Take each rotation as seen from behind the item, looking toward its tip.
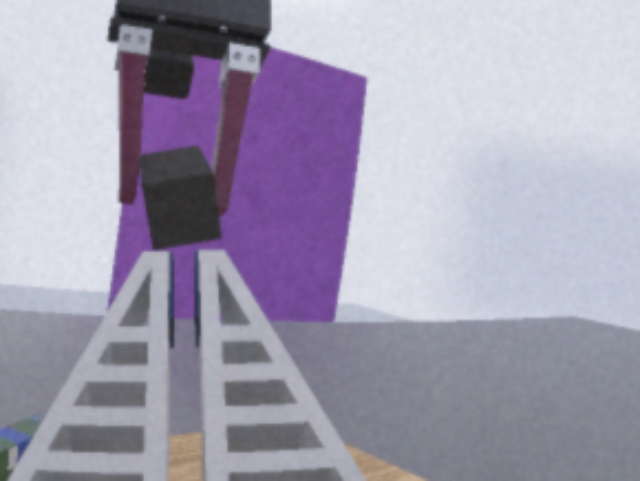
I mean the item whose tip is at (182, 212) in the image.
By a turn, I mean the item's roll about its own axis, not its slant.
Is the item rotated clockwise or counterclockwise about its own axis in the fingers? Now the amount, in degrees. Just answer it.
clockwise, 18 degrees
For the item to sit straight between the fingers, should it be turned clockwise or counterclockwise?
counterclockwise
